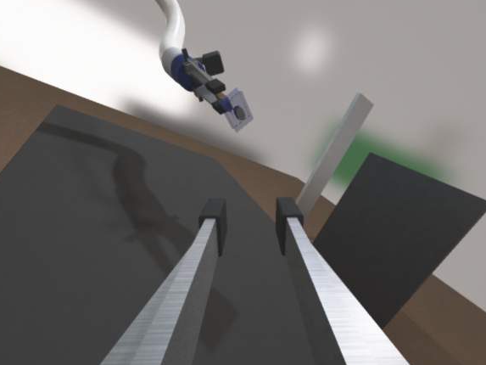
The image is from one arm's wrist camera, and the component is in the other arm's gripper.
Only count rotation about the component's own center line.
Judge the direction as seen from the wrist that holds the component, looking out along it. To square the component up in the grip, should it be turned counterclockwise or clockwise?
Counterclockwise
